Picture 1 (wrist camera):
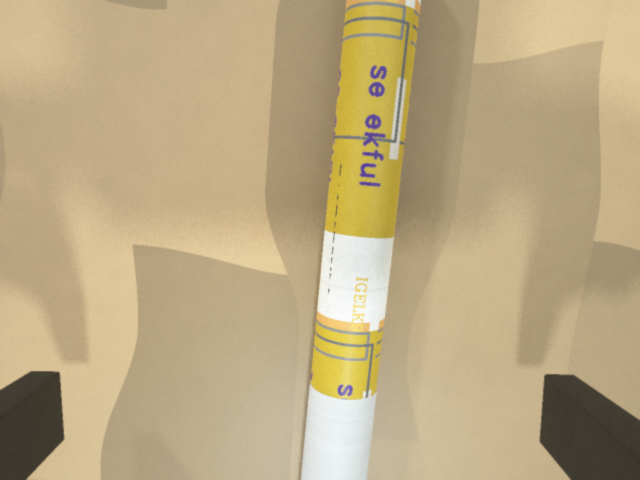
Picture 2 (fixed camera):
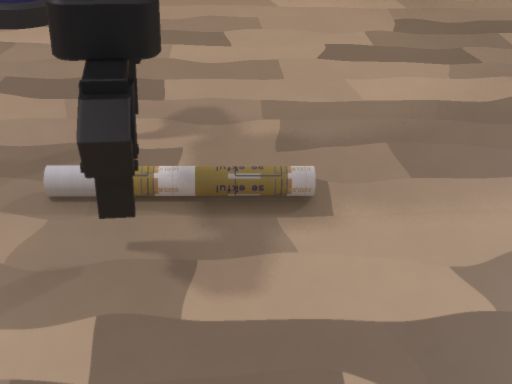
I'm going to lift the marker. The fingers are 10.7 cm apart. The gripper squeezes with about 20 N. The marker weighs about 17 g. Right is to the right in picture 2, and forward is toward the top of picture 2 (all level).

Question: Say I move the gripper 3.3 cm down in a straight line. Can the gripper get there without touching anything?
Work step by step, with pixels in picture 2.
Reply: Path of the gripper's tip: (121, 156) to (125, 209)
Height above the table: 1.8 cm to -1.6 cm
After 1.9 cm, a finger hits the table at (136, 241).
Answer: No
